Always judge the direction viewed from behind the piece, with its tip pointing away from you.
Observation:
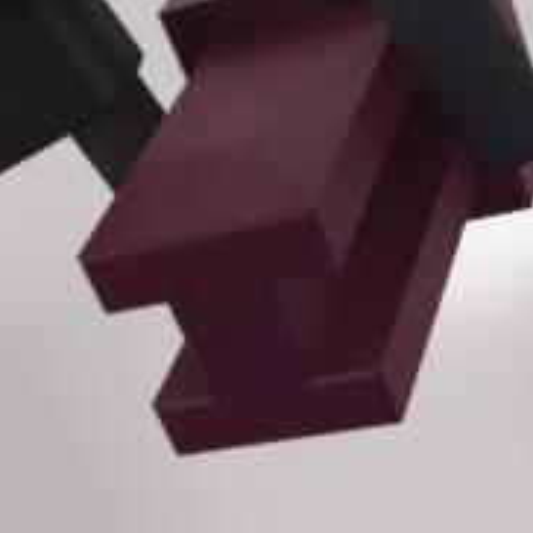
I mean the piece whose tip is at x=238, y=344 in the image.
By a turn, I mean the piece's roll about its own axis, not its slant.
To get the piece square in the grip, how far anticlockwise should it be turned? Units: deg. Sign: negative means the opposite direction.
-13
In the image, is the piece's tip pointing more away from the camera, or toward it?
toward
